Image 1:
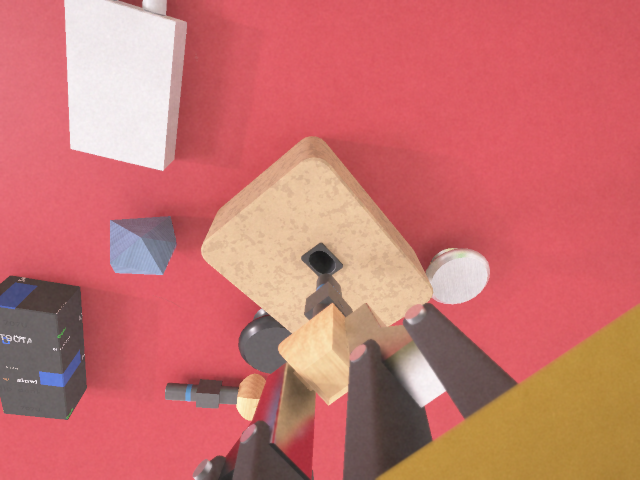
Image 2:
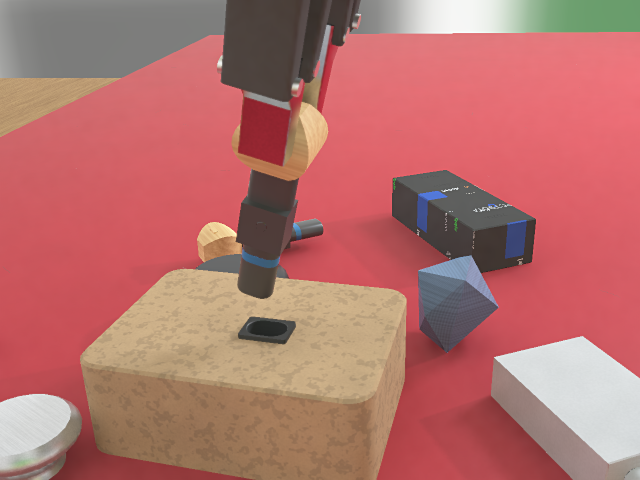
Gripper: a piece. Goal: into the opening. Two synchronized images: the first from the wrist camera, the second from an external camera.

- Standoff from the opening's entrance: 0.0153 m
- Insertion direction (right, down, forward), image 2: [0.02, 0.92, 0.40]
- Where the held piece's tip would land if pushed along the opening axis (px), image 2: (257, 326)

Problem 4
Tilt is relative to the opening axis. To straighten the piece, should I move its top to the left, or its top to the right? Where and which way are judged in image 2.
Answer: Top to the left

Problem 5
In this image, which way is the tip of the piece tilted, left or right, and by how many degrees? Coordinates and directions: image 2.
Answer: Left, 11 degrees
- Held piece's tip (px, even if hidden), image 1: (329, 285)
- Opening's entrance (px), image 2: (267, 327)
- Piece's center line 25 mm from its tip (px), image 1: (329, 307)

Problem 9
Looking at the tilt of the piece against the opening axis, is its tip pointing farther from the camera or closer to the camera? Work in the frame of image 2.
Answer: Farther

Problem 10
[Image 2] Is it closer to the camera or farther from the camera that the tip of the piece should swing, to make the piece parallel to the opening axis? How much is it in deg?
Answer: 13 degrees closer
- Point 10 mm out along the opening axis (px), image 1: (323, 274)

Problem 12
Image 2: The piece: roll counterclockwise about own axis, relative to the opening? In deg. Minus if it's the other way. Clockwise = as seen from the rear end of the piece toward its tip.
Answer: 0
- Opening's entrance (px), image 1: (322, 262)
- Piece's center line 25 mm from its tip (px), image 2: (264, 232)
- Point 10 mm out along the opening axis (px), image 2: (265, 303)

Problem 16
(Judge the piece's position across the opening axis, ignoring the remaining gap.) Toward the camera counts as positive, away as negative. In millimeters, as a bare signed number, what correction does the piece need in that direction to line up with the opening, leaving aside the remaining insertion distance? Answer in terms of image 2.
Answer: 1.1

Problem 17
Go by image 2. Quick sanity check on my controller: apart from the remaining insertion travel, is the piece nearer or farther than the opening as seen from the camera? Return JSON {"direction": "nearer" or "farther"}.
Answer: {"direction": "farther"}
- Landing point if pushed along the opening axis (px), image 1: (327, 267)
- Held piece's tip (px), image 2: (255, 289)

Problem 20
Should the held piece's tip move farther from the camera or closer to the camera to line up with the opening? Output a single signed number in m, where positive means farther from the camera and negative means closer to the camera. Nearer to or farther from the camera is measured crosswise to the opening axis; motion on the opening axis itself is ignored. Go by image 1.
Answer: -0.0028

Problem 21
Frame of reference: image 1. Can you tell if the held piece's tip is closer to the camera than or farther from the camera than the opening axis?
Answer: Farther
